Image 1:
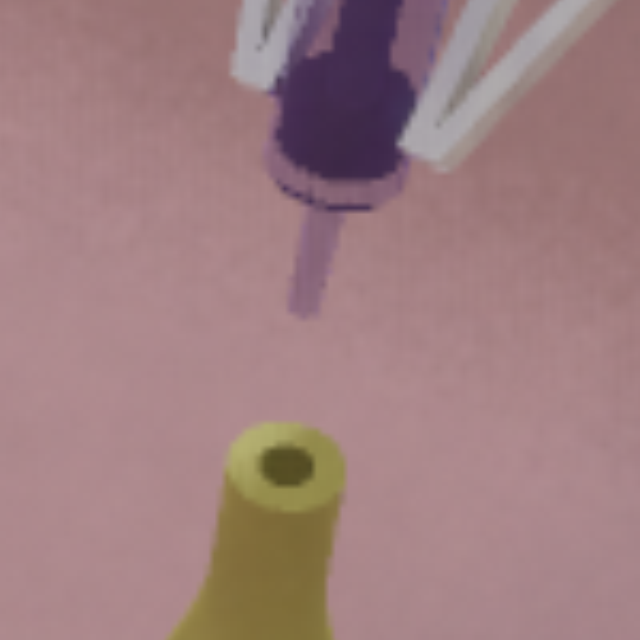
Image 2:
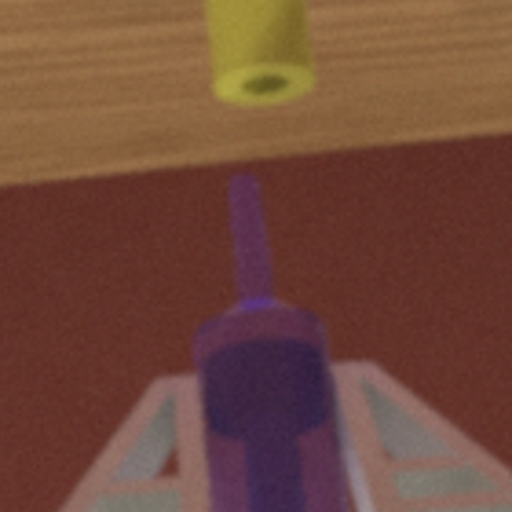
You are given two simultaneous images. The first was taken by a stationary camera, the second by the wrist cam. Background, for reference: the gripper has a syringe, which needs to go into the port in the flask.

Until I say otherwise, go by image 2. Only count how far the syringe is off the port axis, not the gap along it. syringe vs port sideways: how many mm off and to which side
3.4 mm, left
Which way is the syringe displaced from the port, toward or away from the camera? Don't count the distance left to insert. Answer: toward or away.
toward
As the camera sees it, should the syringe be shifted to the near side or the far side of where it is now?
the far side
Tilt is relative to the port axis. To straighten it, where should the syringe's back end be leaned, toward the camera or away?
It should be leaned away from the camera.
